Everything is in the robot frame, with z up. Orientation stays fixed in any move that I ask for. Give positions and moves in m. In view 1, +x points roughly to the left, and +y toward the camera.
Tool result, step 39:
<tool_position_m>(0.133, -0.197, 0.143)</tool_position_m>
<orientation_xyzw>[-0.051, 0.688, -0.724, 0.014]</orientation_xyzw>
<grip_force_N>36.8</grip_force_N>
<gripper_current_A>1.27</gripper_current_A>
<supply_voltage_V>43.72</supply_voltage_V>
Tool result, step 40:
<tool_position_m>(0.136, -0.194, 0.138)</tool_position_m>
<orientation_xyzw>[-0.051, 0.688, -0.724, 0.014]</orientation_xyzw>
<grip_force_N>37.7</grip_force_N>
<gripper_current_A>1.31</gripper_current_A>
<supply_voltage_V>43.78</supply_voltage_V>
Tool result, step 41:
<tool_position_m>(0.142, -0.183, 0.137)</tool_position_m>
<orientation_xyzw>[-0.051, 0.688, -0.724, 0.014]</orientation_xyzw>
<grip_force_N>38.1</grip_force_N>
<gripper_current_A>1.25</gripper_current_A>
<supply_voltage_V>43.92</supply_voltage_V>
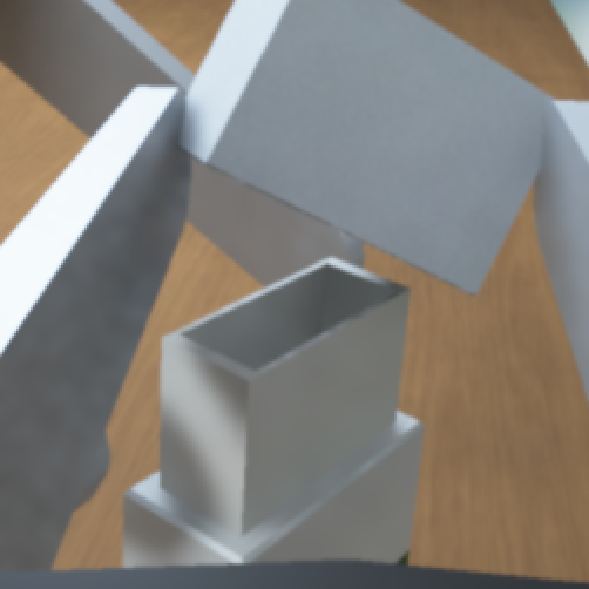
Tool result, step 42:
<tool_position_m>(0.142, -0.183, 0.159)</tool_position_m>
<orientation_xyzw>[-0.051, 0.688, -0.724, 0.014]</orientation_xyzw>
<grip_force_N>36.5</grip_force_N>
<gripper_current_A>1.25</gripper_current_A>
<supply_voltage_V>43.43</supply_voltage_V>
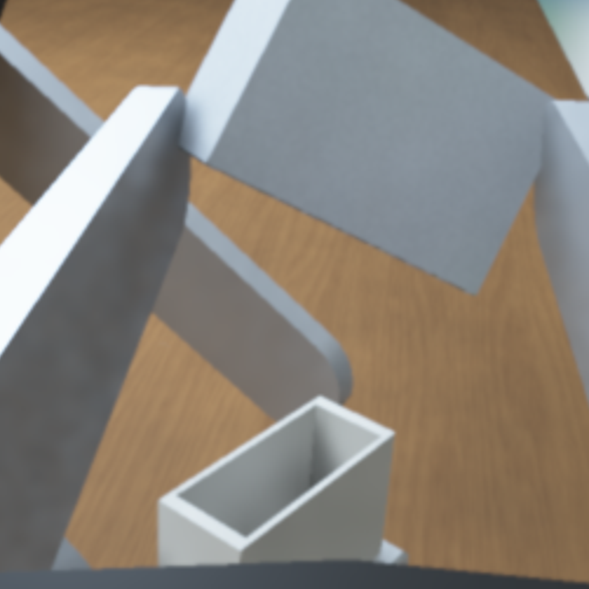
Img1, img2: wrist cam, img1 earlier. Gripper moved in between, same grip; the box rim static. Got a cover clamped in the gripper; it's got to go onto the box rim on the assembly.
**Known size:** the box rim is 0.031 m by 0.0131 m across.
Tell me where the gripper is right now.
(0.142, -0.183, 0.159)
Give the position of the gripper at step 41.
(0.142, -0.183, 0.137)
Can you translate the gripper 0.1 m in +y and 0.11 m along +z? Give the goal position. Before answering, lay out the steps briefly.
Now at (0.142, -0.183, 0.159)
Move by (0.000, 0.100, 0.110)
x: 0.142 + 0.000 = 0.142
y: -0.183 + 0.100 = -0.083
z: 0.159 + 0.110 = 0.269
Answer: (0.142, -0.083, 0.269)
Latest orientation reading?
[-0.051, 0.688, -0.724, 0.014]
